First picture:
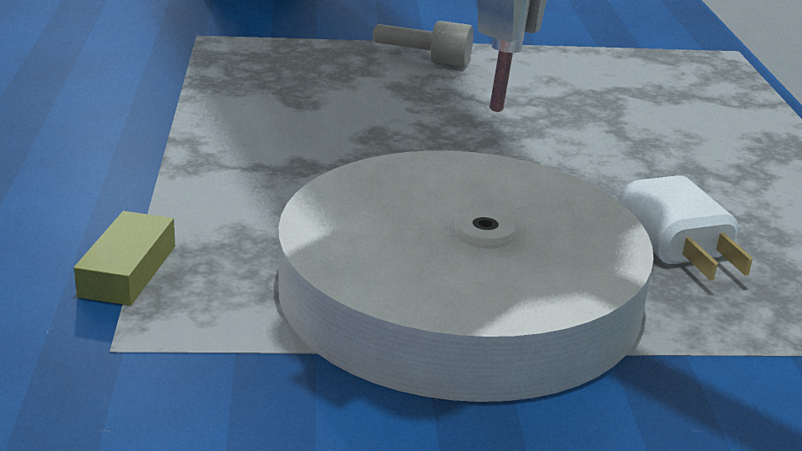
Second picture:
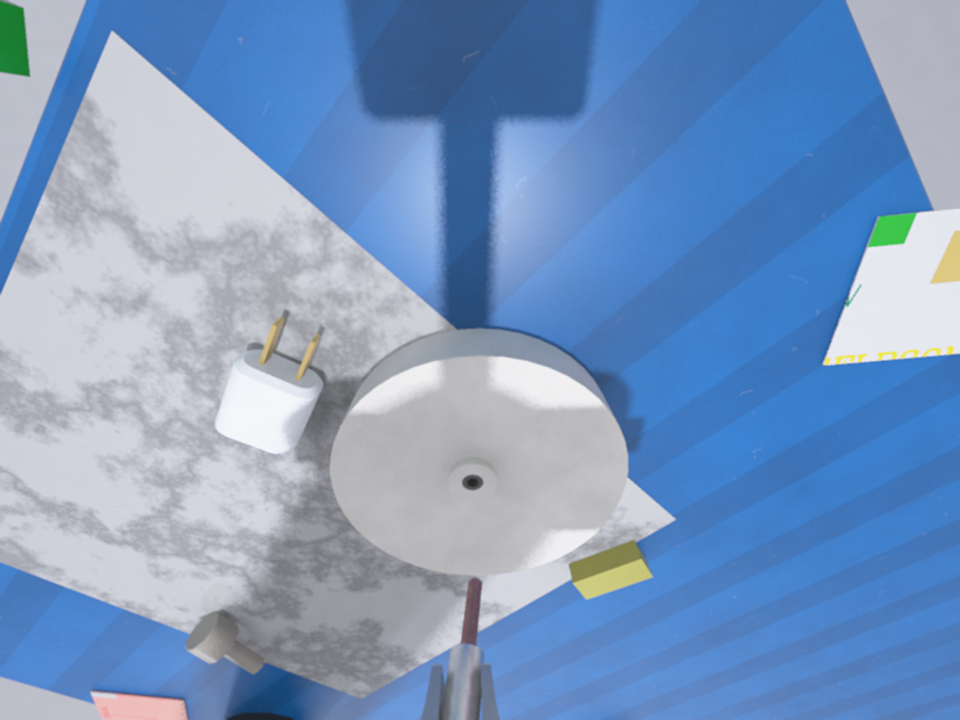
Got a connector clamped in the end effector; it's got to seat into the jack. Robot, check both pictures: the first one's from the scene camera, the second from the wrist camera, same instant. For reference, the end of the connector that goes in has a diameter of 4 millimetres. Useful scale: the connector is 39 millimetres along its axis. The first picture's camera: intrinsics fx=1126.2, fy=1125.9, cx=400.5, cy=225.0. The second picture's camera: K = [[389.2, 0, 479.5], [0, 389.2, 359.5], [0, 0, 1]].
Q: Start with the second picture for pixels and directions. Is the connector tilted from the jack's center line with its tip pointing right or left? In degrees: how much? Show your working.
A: Tip at (475, 580)
20 mm back along its center line: (466, 662)
If it were straight, that would be at (475, 662)
The difference has a component of 9.5 px left
At about 4.19 px/mm, that's 9.5 / 4.19 = 2.3 mm
Its tail end leans asin(2.3 / 20) = 7° that way, so its tip points right
Answer: Right, 7 deg
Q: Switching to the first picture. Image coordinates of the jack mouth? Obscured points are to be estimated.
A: (485, 223)
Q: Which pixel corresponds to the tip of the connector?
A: (496, 110)
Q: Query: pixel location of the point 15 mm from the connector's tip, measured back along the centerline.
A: (504, 58)
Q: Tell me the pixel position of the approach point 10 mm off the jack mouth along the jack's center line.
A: (488, 193)
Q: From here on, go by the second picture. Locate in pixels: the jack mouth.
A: (472, 482)
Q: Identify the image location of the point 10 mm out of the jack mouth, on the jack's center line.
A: (472, 504)
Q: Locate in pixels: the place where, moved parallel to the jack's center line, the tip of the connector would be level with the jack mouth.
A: (475, 481)
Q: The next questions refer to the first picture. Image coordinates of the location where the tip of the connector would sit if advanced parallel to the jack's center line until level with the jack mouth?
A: (484, 224)
